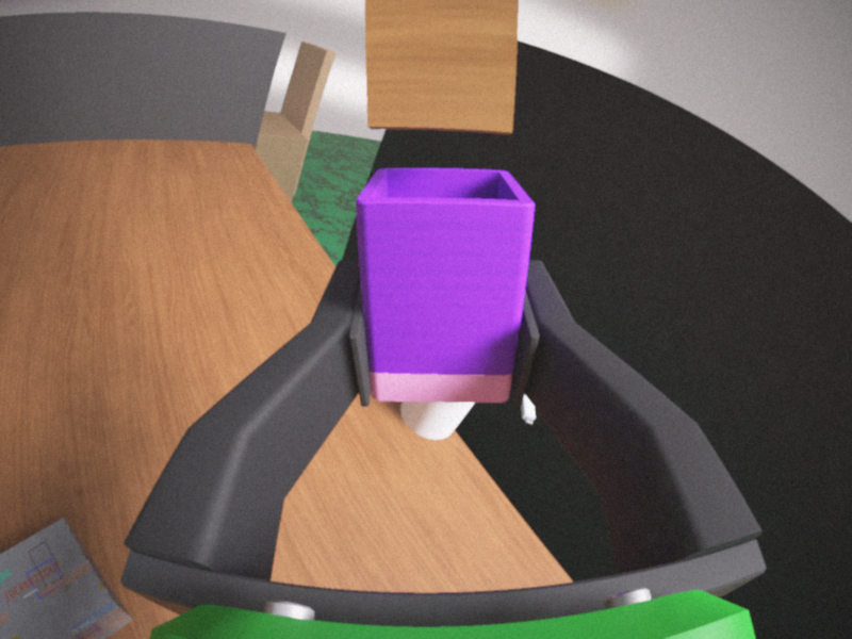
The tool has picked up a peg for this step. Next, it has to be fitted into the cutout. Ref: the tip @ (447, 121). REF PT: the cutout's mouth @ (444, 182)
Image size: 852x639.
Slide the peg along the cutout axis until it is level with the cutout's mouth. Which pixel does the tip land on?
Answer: (446, 180)

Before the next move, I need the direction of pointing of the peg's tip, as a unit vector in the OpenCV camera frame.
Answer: [-0.01, 0.82, 0.57]

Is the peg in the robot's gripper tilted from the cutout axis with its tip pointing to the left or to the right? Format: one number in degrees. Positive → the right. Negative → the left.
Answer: 0

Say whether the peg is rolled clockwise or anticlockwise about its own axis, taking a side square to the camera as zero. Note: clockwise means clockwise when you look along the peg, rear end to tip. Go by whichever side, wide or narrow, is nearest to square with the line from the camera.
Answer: clockwise

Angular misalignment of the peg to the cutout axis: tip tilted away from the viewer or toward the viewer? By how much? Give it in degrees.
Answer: 3 degrees away

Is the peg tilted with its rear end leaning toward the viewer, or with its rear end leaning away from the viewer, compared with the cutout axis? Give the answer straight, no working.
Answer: toward

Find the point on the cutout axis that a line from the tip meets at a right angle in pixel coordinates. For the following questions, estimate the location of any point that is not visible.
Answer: (445, 122)

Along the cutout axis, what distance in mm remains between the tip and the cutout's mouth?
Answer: 12.6 mm

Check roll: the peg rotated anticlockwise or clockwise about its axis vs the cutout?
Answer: clockwise

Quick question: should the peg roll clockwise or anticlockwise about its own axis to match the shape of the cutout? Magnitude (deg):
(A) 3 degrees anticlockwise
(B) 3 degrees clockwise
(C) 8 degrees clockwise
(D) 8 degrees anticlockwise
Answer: D

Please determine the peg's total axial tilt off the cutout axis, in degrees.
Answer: 3

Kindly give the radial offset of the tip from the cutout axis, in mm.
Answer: 2.0
